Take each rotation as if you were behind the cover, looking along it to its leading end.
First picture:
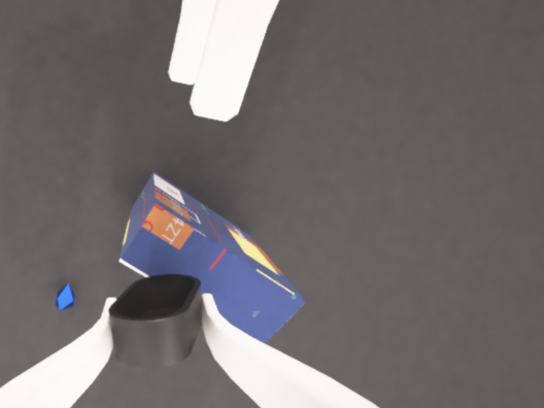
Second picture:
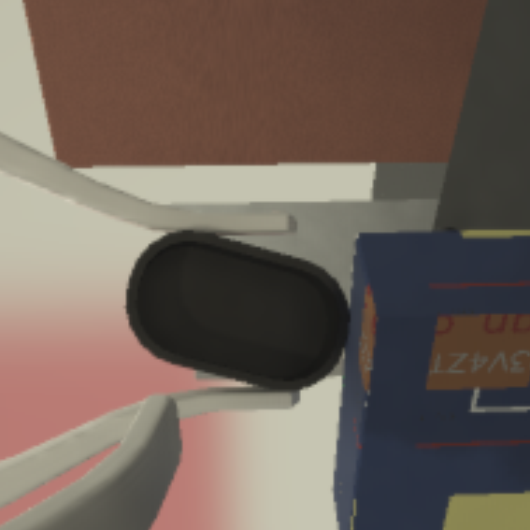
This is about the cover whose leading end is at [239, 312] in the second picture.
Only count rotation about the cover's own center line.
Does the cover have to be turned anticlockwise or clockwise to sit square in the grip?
clockwise

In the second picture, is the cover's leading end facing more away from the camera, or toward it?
toward

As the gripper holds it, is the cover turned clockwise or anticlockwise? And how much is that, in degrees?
anticlockwise, 16°

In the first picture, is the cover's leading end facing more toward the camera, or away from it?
toward
